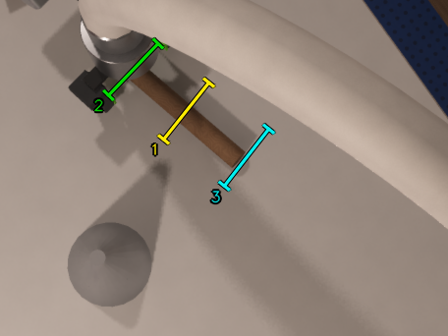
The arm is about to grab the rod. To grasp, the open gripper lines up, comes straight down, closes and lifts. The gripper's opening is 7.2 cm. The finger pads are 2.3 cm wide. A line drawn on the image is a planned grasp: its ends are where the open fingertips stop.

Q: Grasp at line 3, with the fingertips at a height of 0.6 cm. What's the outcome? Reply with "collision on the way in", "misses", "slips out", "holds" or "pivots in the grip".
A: holds
